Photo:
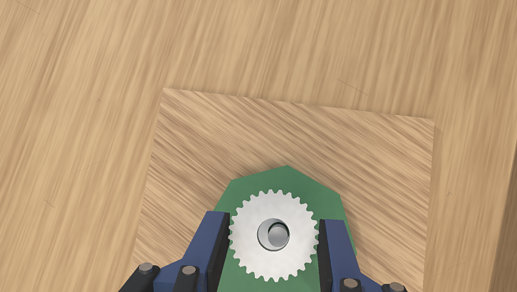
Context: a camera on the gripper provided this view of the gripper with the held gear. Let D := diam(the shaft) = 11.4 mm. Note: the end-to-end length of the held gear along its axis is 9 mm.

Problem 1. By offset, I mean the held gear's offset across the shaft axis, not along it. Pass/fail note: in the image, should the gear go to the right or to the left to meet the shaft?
To the right

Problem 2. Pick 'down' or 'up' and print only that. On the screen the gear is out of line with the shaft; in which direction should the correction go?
down
